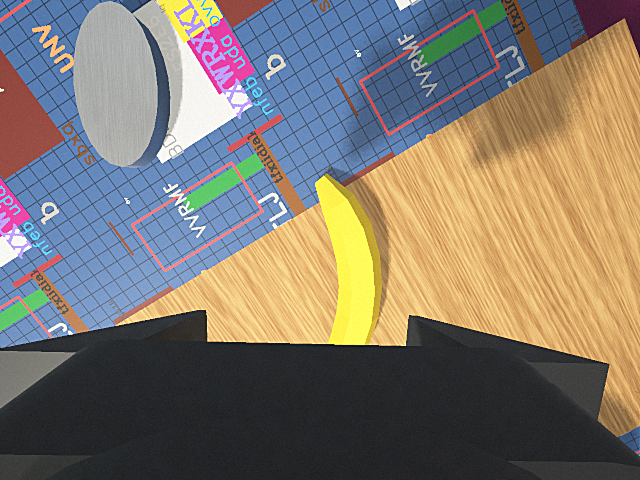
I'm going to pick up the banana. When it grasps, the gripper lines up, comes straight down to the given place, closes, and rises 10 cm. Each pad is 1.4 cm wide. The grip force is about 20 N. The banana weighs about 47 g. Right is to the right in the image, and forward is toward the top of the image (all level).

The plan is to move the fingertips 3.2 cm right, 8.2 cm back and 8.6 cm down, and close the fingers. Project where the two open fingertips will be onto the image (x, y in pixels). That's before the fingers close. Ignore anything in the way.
(307, 387) and (412, 389)

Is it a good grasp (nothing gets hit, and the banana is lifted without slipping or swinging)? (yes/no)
no

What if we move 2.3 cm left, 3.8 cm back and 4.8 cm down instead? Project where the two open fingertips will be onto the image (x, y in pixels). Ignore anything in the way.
(195, 357) and (332, 360)

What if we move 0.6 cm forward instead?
(205, 312) and (407, 317)
